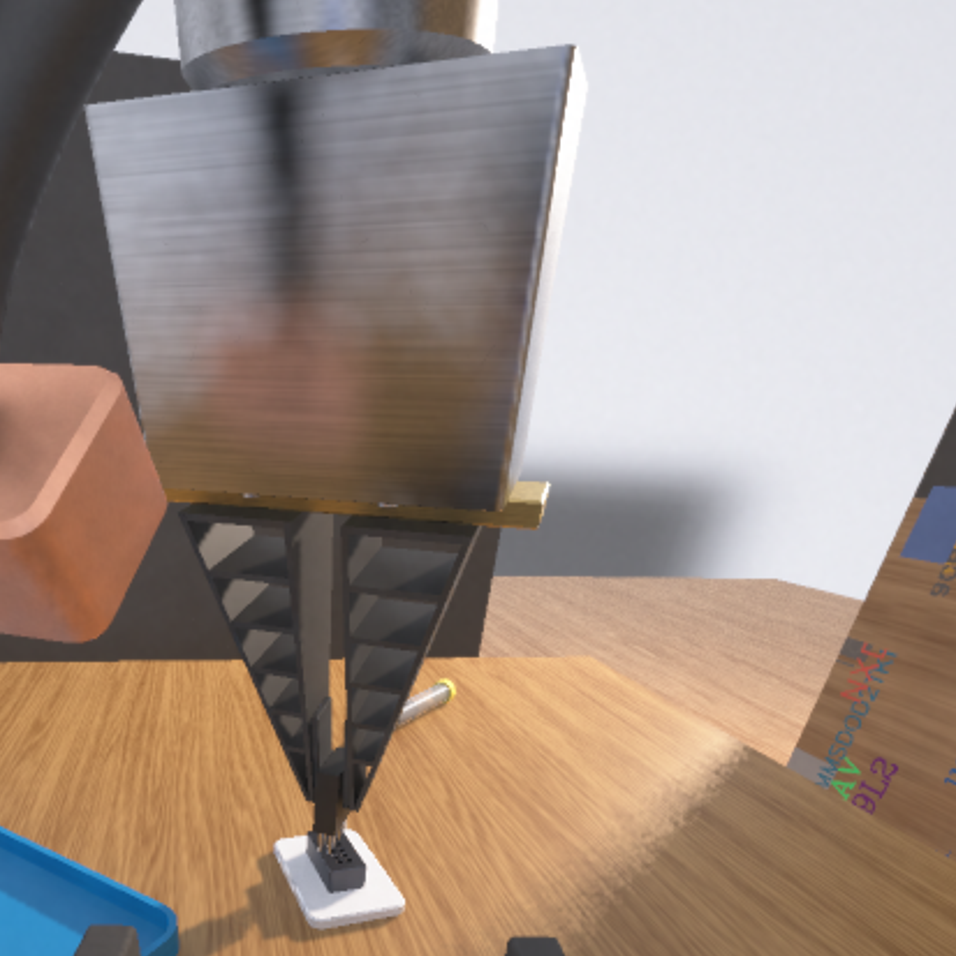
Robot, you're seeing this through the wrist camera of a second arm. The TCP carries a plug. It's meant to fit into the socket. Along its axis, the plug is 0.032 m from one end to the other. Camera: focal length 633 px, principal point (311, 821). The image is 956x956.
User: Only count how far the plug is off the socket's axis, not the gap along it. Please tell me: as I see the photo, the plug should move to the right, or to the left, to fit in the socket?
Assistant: To the right

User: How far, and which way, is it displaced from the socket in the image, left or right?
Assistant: 1.6 mm left

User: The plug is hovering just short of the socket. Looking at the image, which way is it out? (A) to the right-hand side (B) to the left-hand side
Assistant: B

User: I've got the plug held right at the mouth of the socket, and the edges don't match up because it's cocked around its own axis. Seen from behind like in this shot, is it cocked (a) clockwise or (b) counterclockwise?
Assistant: a
